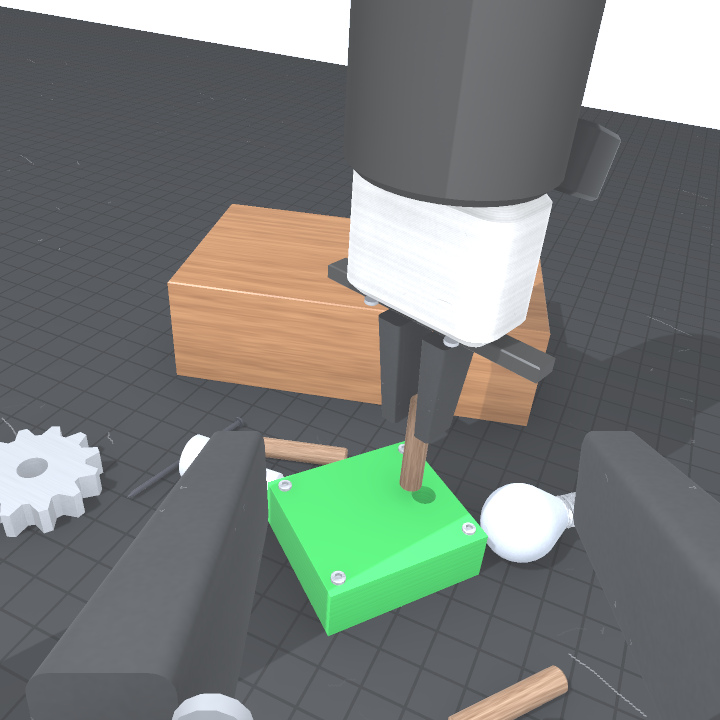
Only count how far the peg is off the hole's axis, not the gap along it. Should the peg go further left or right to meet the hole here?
right
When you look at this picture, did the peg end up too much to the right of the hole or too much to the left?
left
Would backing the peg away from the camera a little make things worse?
Yes
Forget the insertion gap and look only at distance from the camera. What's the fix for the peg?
Move it toward the camera.
